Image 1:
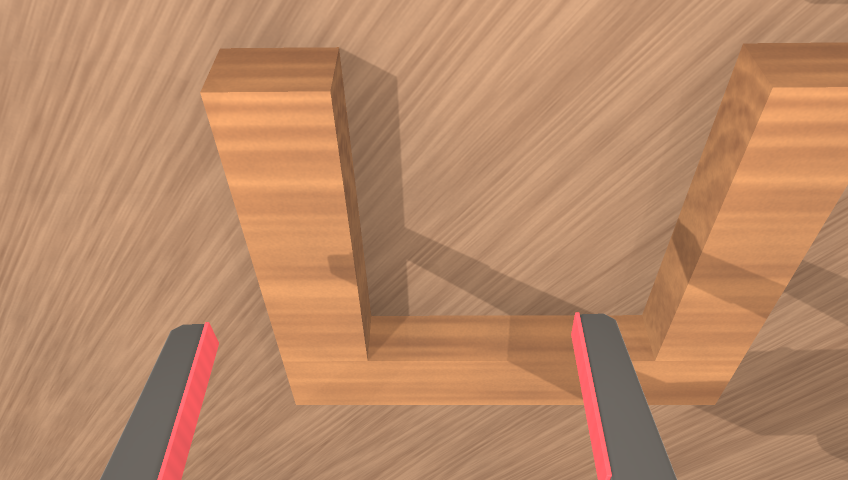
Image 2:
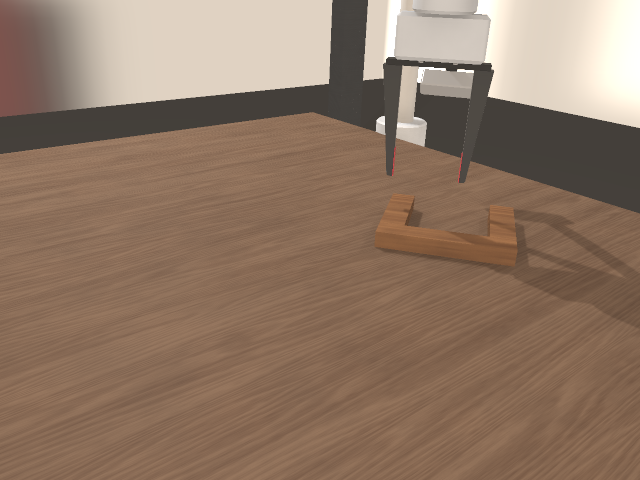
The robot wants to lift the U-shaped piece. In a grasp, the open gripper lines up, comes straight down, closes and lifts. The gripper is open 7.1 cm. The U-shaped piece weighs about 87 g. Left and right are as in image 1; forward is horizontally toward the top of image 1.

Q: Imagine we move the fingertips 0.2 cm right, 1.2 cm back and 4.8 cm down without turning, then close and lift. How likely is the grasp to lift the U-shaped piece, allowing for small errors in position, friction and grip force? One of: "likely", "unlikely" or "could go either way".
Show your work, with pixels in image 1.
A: Open fingertips: (276, 209) and (545, 200)
Their height above the table: 0.2 cm
Way in: a finger hits the U-shaped piece at (266, 260).
Answer: unlikely

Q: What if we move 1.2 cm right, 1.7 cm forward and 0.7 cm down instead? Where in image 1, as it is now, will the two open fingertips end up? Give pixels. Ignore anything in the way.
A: (265, 247) and (646, 235)

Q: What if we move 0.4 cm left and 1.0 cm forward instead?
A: (178, 299) and (558, 289)
